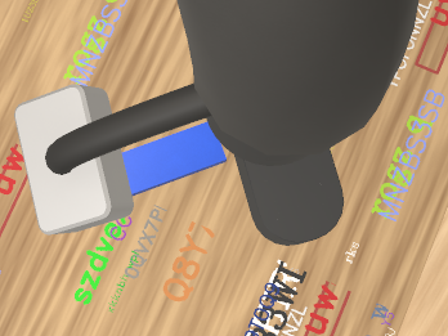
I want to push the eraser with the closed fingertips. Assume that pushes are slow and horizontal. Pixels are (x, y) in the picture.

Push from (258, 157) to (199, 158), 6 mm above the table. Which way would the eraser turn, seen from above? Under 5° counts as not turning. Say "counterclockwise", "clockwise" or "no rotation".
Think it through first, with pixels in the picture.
In the picture, it goes mostly left.
The center of mass is at (169, 159).
The push's line passes through the center of mass.
Pushing left, through the center of mass, slides it with almost no turn.
Answer: no rotation
